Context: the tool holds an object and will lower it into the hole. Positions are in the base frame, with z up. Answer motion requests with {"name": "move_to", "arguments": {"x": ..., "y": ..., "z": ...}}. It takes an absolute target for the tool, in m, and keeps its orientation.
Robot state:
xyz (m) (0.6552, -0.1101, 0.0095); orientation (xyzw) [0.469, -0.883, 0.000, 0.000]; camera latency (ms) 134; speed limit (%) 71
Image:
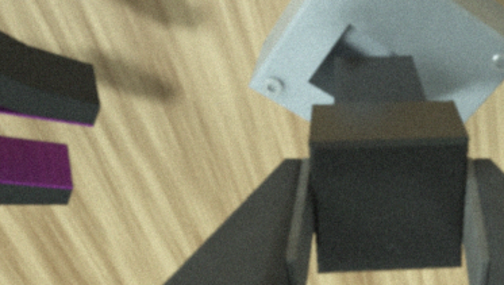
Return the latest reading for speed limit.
71%
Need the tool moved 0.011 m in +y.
{"name": "move_to", "arguments": {"x": 0.6552, "y": -0.0991, "z": 0.0095}}
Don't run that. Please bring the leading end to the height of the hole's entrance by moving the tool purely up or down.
{"name": "move_to", "arguments": {"x": 0.6552, "y": -0.1101, "z": 0.0002}}
